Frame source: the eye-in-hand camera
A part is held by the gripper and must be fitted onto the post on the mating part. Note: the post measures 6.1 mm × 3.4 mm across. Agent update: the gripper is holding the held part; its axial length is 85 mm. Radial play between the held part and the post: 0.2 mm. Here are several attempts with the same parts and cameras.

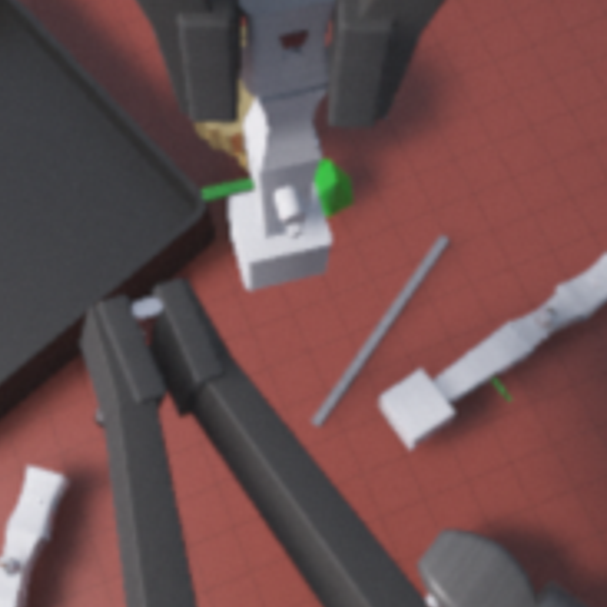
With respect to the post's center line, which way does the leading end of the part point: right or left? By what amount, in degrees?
Right, 11 degrees

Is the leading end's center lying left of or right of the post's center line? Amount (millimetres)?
Right, 20 mm

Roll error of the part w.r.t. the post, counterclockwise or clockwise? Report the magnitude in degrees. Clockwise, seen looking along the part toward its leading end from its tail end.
Clockwise, 10 degrees

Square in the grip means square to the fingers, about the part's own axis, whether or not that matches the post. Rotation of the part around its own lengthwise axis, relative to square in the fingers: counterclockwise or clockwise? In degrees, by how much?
Counterclockwise, 16 degrees

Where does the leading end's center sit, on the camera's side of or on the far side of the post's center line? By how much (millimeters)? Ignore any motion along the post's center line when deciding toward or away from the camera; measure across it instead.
Far side, 20 mm

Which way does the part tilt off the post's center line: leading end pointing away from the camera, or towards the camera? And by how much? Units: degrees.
Away, 12 degrees
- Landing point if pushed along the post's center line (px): [269, 270]

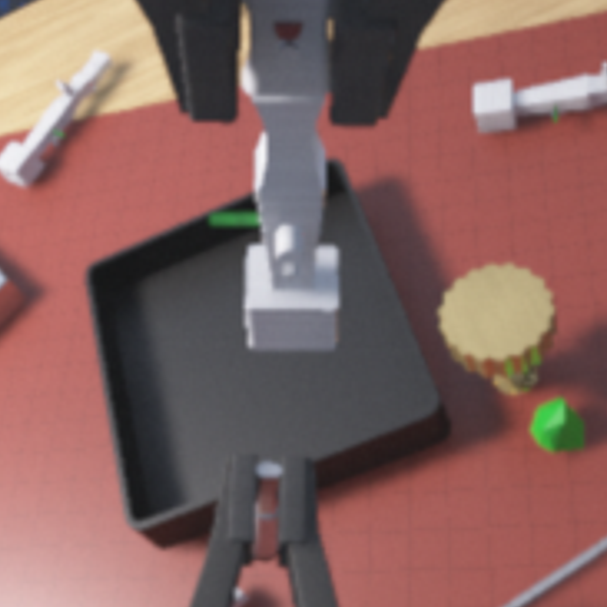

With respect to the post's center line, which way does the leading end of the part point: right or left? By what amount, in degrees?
Right, 3 degrees

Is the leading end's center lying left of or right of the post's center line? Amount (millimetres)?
Right, 2 mm

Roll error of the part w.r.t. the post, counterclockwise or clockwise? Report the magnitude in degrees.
0 degrees

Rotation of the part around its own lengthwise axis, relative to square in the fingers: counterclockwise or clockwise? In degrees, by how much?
0 degrees

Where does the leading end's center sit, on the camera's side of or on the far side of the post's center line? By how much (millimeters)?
Far side, 5 mm
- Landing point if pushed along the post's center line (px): [279, 452]

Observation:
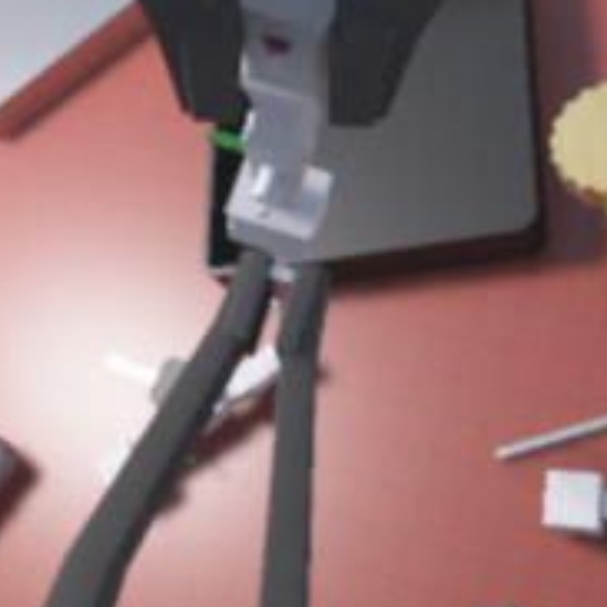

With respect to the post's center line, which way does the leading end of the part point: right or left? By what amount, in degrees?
Left, 4 degrees

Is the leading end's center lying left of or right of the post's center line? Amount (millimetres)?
Right, 2 mm

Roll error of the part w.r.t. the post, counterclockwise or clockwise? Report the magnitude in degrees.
Clockwise, 2 degrees

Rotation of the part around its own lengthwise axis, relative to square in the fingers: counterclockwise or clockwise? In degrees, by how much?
Clockwise, 17 degrees

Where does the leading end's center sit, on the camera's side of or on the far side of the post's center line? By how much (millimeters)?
Camera's side, 1 mm

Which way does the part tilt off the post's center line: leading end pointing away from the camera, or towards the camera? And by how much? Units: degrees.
Away, 2 degrees
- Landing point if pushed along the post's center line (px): [289, 276]

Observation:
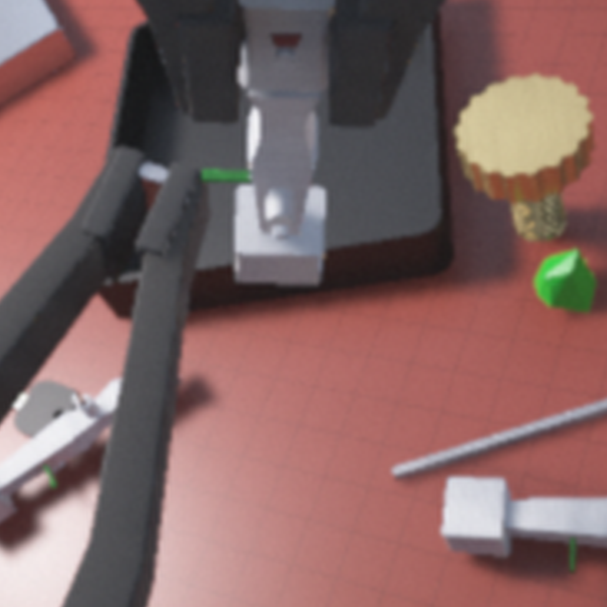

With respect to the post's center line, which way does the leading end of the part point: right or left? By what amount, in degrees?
Right, 1 degree

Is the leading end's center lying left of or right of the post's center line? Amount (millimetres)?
Right, 25 mm

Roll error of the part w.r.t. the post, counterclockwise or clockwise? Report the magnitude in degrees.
Counterclockwise, 17 degrees

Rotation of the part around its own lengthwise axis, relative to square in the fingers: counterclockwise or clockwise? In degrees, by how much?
0 degrees

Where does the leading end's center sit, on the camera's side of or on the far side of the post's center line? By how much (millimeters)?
Camera's side, 23 mm

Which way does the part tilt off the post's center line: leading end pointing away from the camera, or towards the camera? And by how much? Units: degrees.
Away, 7 degrees
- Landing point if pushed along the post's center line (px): [278, 257]

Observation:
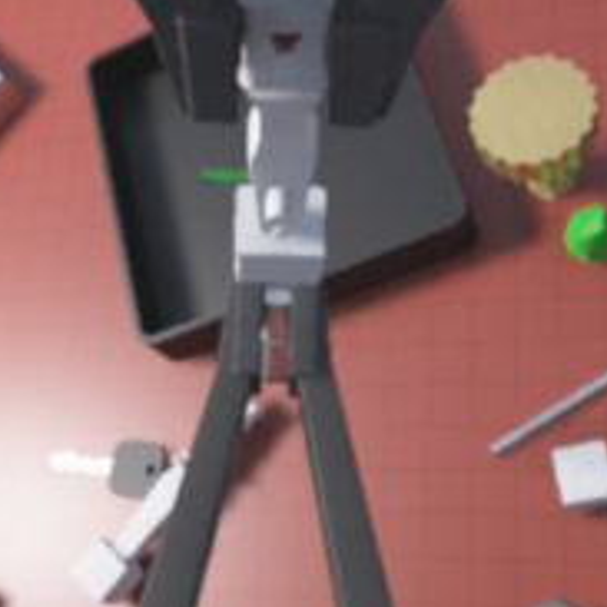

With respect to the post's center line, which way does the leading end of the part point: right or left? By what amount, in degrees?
0 degrees

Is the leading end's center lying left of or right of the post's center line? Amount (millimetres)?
0 mm

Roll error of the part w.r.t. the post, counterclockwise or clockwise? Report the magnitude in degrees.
0 degrees

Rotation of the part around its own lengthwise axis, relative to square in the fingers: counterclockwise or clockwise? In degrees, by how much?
0 degrees

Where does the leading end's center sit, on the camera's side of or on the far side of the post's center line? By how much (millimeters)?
0 mm

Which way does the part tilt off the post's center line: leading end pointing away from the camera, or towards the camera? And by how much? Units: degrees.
0 degrees
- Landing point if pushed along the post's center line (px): [277, 297]

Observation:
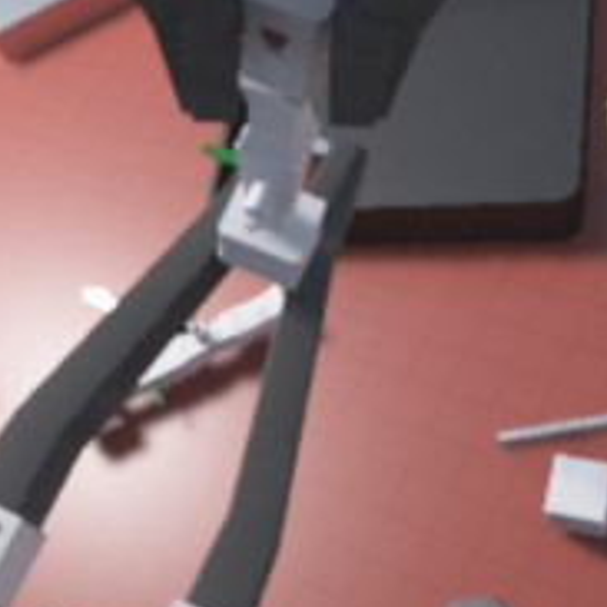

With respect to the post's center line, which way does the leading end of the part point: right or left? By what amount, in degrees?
Left, 1 degree

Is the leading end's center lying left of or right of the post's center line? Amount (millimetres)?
Left, 8 mm

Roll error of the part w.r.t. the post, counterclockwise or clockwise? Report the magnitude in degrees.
Counterclockwise, 2 degrees

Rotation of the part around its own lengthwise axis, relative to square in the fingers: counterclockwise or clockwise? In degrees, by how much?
Clockwise, 22 degrees

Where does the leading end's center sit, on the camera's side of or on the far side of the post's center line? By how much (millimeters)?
Camera's side, 25 mm

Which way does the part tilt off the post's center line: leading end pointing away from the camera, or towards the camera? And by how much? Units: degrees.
Away, 1 degree
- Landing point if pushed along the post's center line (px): [269, 250]

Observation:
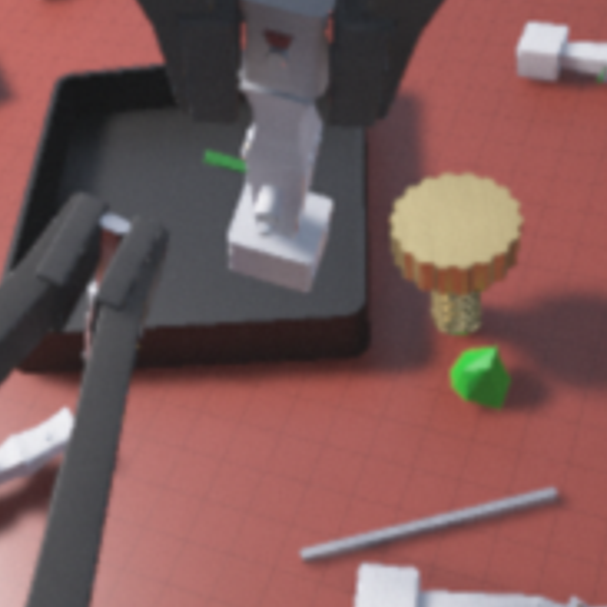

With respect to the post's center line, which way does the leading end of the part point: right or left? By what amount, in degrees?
Right, 9 degrees

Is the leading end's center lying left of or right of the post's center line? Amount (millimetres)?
Right, 34 mm

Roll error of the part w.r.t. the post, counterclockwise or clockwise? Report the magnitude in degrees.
Counterclockwise, 3 degrees

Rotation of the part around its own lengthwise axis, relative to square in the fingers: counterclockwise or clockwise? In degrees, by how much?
Clockwise, 16 degrees

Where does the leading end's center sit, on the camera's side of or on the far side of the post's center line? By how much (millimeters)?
Camera's side, 1 mm

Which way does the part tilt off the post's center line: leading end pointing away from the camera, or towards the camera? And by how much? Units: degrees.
Away, 13 degrees
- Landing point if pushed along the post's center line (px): [273, 267]

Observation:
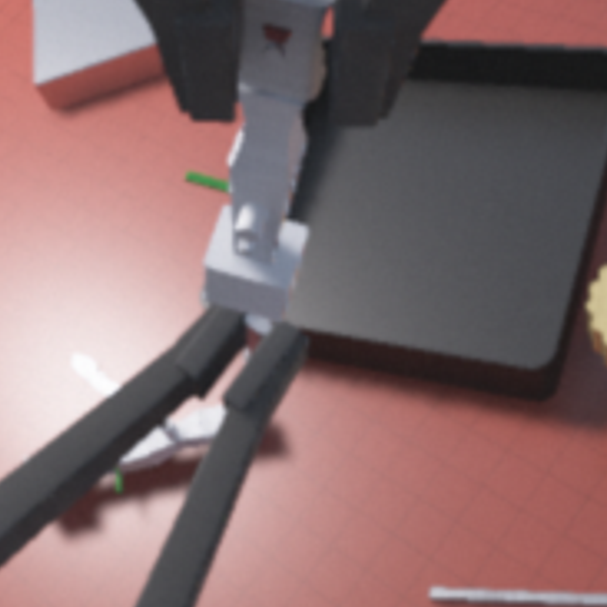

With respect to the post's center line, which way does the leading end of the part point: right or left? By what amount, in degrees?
Left, 4 degrees

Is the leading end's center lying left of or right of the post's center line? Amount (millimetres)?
Left, 1 mm

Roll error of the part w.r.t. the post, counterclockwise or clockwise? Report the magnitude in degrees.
Counterclockwise, 19 degrees

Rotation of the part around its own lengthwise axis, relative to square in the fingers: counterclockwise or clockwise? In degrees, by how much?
Clockwise, 14 degrees

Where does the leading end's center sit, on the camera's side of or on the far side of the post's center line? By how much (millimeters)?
Far side, 1 mm

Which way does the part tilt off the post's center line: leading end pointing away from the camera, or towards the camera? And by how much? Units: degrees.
Towards, 5 degrees
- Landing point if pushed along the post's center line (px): [253, 316]
